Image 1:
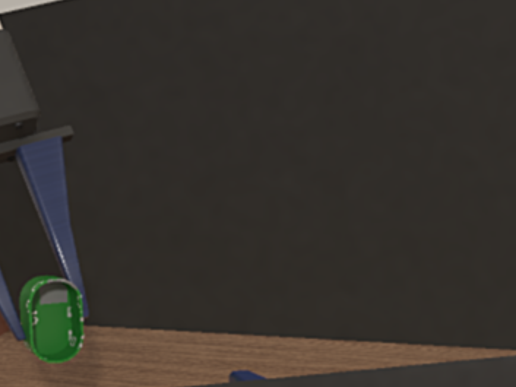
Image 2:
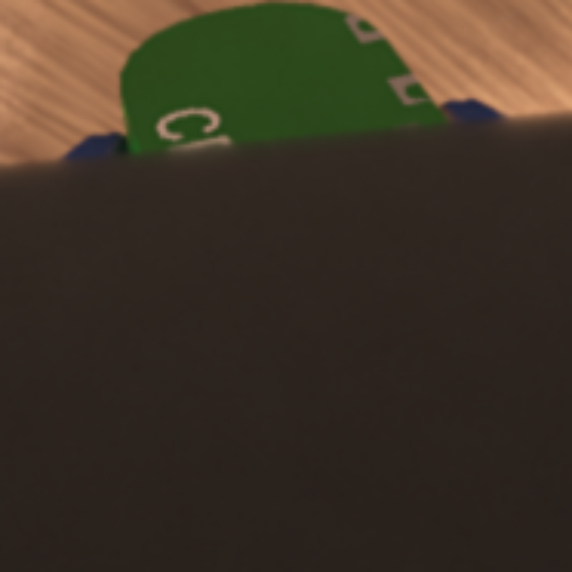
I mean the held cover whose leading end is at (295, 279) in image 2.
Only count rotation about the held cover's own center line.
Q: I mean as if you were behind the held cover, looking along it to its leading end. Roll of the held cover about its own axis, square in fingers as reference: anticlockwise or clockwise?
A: Anticlockwise

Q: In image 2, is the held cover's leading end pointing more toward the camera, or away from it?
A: Away

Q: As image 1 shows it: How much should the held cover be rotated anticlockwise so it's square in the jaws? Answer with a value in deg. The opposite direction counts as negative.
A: 14

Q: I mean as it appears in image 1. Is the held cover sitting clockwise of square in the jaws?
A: Yes
